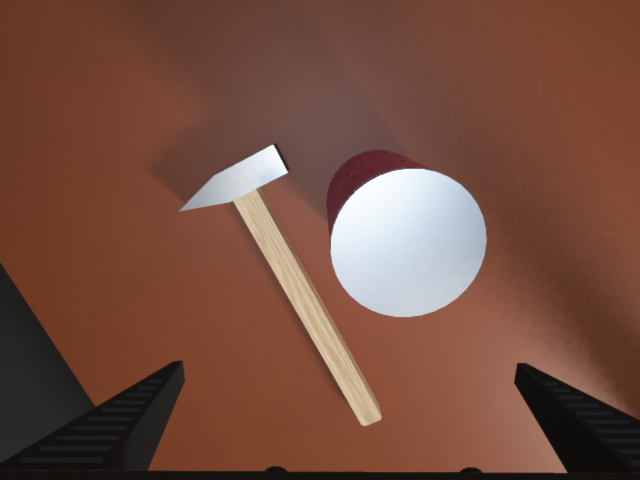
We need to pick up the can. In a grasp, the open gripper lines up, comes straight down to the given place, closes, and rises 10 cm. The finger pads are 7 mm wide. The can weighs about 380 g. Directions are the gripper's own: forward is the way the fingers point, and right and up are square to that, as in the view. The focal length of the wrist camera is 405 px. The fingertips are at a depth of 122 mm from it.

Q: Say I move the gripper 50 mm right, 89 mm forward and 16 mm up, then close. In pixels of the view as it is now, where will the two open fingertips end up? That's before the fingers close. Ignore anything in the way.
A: (338, 238) and (537, 239)

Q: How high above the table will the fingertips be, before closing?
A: 99 mm

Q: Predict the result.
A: A finger hits the can on the way in.
